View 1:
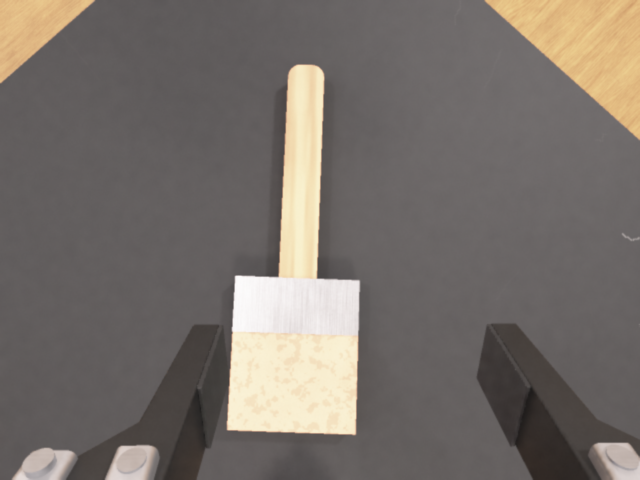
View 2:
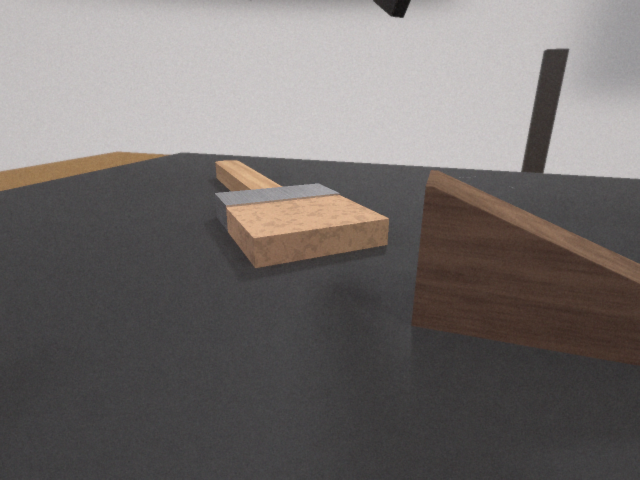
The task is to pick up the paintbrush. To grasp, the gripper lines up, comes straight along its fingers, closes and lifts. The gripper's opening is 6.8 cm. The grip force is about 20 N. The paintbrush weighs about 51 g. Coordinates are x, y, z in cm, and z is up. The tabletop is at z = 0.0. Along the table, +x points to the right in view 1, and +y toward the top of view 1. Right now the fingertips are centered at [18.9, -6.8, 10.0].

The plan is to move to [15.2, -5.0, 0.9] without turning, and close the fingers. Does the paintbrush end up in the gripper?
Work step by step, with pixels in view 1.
Open fingertips: [192, 285] and [331, 285]
Their height above the table: 0.9 cm
Way in: a finger hits the paintbrush at [335, 311].
Answer: No.

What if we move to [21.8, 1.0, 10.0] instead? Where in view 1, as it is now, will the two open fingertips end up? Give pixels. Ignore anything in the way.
[334, 73] and [569, 73]

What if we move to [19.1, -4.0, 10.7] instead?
[231, 245] and [495, 245]

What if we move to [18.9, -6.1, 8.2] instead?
[239, 321] and [457, 320]

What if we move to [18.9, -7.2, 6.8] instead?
[246, 350] and [444, 349]

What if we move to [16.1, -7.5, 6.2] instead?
[169, 355] and [361, 355]

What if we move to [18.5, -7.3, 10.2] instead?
[208, 375] and [469, 374]

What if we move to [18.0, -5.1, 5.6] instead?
[229, 287] and [409, 286]
